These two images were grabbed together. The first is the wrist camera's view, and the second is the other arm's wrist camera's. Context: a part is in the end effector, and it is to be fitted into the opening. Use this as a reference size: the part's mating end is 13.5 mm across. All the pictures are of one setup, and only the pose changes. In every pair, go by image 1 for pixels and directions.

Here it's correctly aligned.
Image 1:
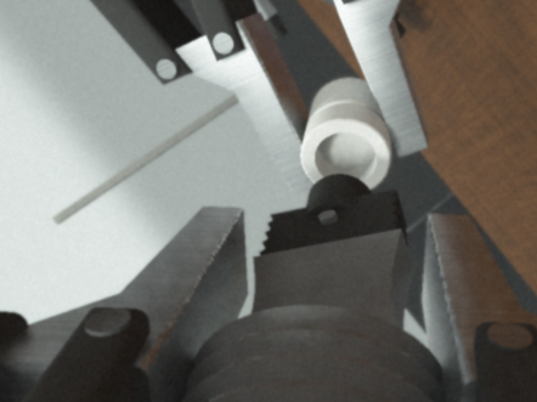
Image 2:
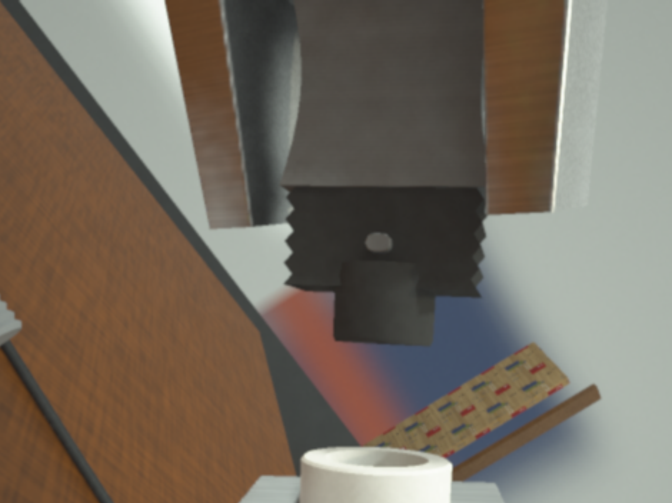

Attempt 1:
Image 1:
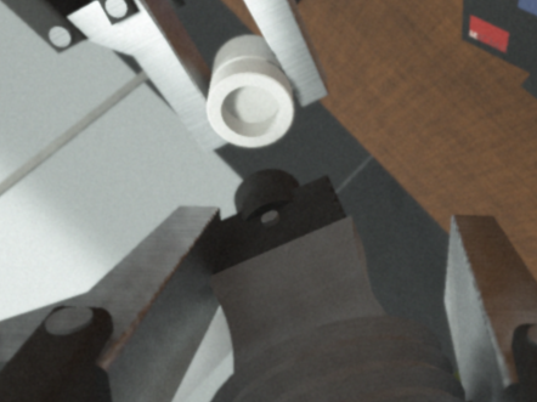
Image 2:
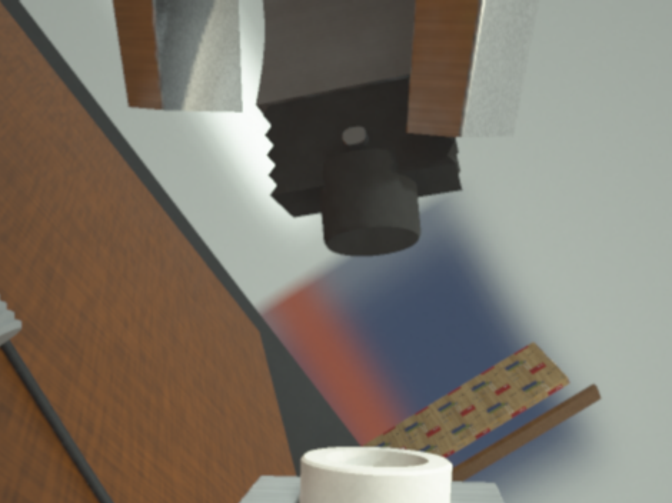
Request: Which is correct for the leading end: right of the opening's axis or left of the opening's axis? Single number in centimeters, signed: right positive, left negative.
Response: 0.38

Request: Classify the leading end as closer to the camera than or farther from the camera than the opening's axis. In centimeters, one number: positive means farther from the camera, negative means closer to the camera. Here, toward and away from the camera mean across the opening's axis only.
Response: 0.19

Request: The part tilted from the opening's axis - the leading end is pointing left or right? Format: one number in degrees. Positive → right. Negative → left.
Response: -11.2

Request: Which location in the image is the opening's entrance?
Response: [250, 112]

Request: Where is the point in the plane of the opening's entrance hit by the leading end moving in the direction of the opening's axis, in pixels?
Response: [266, 119]

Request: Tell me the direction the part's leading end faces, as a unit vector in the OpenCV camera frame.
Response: [-0.32, -0.62, 0.72]

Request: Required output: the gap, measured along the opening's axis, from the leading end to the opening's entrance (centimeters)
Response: 2.95 cm

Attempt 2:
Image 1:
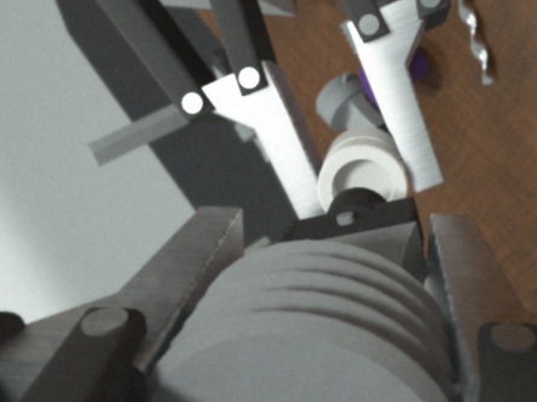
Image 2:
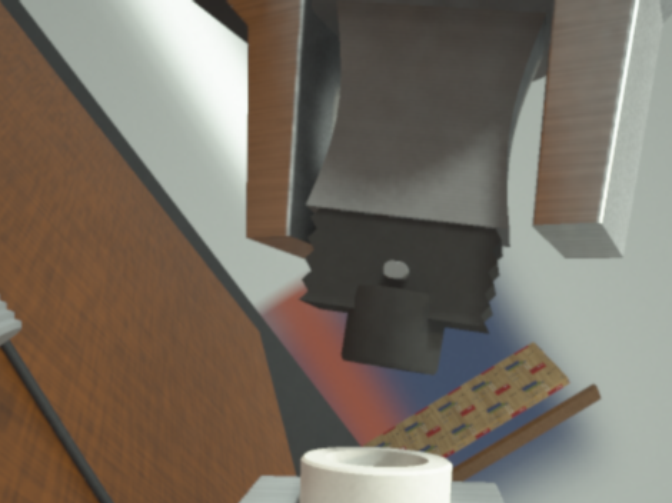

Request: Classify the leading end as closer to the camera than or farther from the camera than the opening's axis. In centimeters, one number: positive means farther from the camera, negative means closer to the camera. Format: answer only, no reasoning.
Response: 0.20

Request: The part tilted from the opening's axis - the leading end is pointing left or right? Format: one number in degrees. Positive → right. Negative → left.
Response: 4.2

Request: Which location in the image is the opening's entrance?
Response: [362, 189]

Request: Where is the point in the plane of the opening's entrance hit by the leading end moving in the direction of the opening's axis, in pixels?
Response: [362, 197]

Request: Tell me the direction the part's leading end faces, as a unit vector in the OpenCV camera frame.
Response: [0.11, -0.35, 0.93]

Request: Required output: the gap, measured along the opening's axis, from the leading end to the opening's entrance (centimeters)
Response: 1.24 cm
